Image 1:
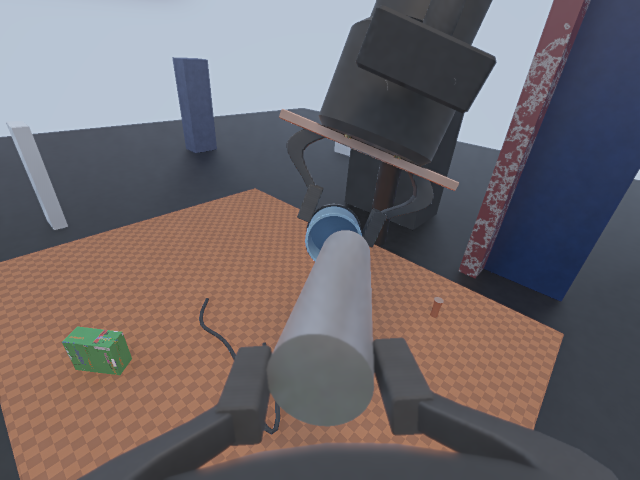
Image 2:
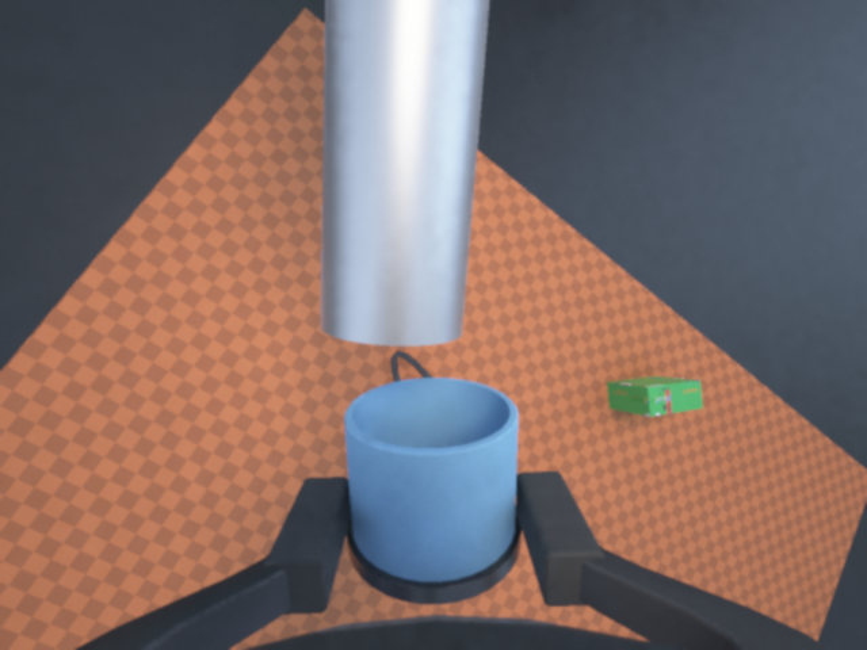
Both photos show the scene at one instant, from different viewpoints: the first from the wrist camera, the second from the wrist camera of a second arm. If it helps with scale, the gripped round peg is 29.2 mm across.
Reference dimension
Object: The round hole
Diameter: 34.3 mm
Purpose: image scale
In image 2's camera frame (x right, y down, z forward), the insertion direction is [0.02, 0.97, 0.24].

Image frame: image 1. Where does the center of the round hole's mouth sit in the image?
(333,241)
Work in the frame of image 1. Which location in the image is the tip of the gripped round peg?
(345,253)
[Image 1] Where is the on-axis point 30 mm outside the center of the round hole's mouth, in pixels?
(333,255)
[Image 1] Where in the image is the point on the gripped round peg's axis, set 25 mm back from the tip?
(342,268)
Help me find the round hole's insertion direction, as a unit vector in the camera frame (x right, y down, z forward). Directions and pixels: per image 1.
[0.04, -0.26, 0.97]
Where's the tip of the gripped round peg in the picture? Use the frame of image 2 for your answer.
(392,328)
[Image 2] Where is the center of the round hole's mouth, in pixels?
(431,408)
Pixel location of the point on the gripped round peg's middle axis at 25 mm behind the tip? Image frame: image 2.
(398,205)
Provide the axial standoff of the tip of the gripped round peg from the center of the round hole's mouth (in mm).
18.4
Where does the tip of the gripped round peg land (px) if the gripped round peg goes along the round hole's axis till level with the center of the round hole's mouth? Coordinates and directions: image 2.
(396,409)
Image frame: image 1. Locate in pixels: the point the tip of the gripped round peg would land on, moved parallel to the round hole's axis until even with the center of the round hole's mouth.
(344,245)
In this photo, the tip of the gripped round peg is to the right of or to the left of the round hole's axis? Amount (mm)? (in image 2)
7.7 mm left
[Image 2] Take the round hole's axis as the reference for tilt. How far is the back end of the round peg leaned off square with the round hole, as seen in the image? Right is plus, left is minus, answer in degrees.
5.1°
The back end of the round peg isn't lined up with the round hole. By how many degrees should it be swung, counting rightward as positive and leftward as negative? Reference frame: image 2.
-5.1°
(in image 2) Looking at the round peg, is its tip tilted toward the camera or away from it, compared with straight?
toward
